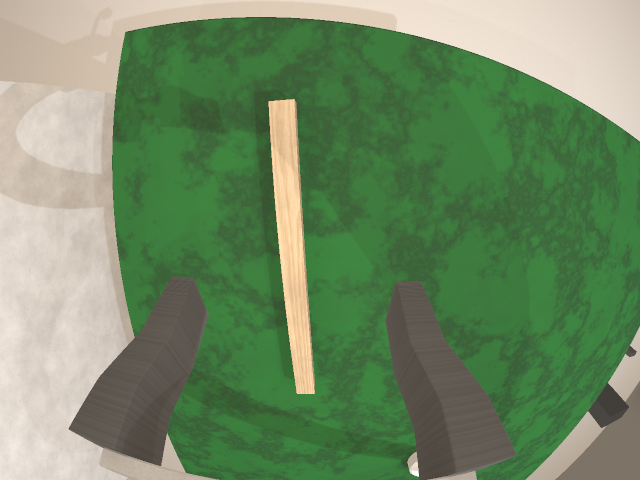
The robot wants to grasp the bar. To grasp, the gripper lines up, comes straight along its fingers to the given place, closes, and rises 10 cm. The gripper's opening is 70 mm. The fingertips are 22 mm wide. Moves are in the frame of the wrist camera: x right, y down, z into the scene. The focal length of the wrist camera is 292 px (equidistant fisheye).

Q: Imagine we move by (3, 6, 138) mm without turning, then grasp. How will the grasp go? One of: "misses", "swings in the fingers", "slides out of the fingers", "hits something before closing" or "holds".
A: holds

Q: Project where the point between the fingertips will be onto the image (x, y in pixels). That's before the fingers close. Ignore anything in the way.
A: (312, 274)
